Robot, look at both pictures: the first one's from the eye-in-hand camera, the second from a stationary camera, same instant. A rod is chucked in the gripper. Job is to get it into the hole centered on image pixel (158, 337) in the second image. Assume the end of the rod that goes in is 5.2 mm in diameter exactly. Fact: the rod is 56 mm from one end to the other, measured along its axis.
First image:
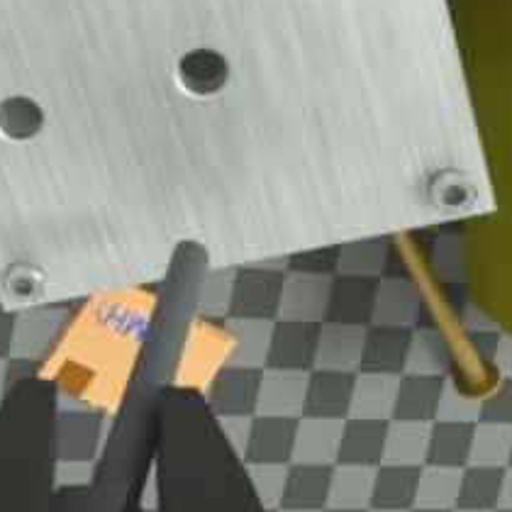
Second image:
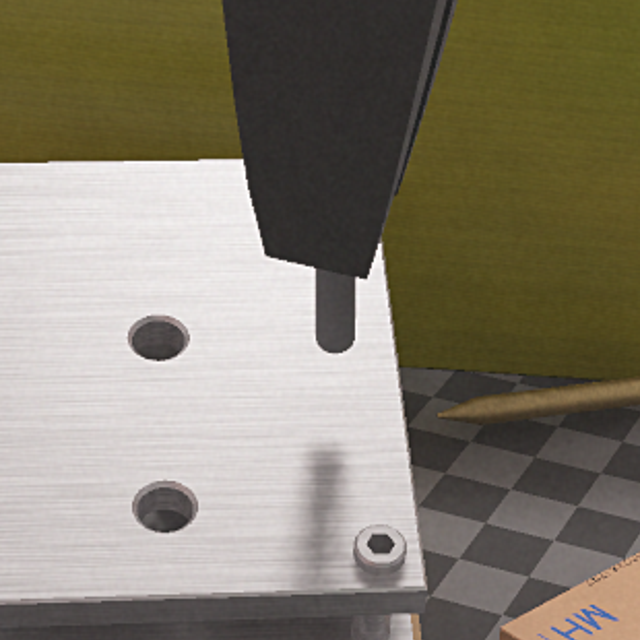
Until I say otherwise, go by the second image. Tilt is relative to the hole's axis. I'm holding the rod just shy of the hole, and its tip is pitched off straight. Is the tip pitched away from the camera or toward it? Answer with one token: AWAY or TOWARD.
AWAY
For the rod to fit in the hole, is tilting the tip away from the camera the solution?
No
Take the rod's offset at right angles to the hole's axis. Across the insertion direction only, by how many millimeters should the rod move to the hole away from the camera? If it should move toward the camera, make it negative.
+6 mm
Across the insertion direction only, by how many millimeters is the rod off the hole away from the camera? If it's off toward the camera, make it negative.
-6 mm
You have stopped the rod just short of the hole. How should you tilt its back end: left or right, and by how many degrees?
Right, 3°
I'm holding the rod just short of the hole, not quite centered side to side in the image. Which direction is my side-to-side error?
Rightward.
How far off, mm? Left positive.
-23 mm
